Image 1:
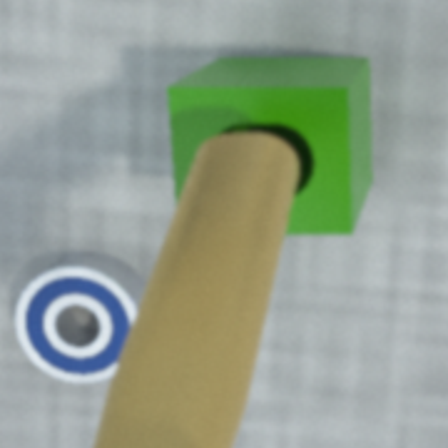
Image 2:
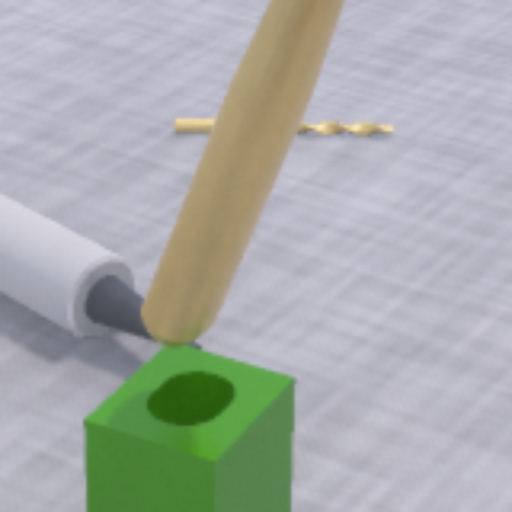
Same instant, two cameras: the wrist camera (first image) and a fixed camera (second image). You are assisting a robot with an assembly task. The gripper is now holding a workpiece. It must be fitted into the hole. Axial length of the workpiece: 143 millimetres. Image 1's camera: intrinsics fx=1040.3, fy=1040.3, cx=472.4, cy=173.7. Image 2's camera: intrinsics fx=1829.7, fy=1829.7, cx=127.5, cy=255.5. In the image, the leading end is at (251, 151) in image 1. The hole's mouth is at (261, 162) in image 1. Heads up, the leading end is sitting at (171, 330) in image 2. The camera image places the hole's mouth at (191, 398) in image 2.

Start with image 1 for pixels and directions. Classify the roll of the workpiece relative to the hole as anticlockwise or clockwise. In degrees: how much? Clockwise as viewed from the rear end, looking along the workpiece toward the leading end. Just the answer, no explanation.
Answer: 0°

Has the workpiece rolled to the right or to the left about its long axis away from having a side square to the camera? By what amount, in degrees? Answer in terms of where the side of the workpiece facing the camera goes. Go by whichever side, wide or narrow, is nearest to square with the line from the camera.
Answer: 20° left

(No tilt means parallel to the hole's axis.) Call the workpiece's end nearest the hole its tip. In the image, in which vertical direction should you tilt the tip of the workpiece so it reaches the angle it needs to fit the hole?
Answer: Down

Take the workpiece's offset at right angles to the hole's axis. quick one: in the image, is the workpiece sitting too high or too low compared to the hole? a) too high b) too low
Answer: a

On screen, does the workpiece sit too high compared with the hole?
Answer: Yes

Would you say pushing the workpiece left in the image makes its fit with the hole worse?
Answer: No

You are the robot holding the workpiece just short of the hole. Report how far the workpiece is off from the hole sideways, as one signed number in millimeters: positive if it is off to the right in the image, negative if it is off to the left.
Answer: +1.0 mm

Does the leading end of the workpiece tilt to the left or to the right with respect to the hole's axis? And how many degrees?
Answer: 1° left
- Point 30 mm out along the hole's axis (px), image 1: (219, 210)
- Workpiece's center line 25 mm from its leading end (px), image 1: (222, 249)
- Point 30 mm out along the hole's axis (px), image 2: (191, 248)
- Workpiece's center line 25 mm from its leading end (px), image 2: (216, 222)
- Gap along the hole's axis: 12.0 mm
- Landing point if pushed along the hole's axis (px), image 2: (172, 388)
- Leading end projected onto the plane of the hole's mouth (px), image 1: (266, 136)
